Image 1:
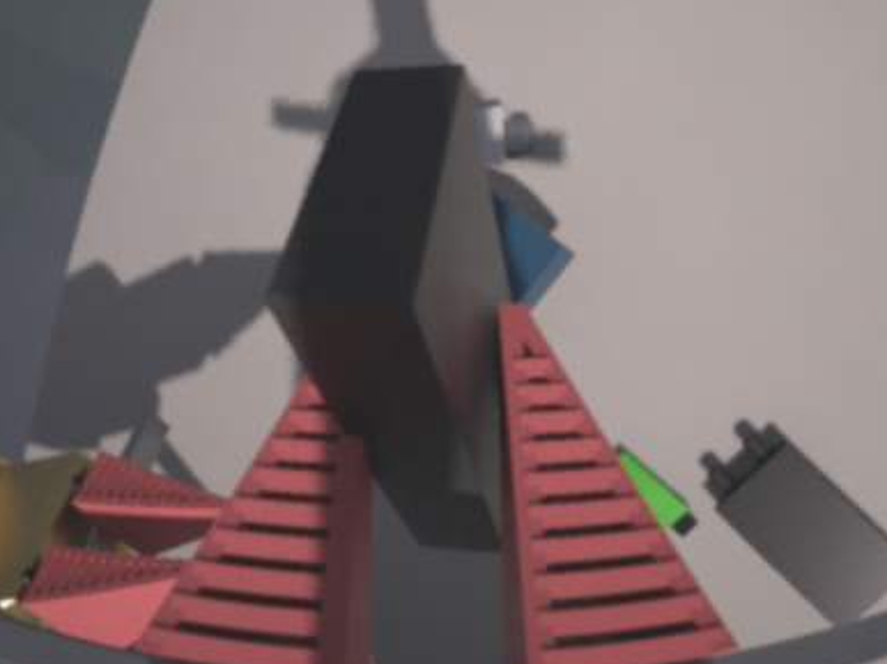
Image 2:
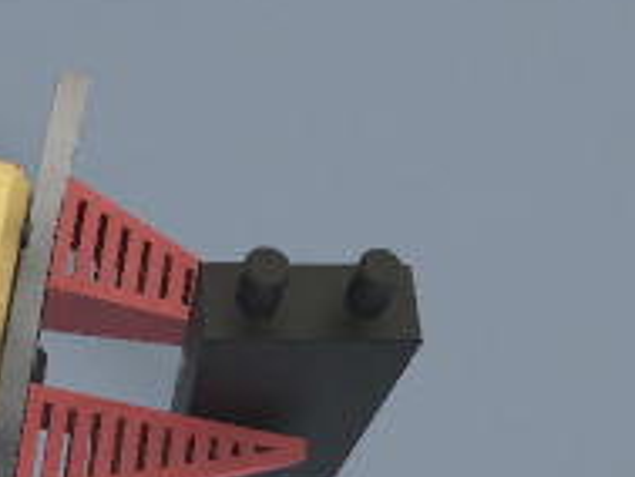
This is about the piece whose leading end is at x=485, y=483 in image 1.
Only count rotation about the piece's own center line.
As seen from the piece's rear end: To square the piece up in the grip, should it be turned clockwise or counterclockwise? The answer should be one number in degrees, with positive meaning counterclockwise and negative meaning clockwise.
9
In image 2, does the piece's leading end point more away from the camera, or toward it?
Toward
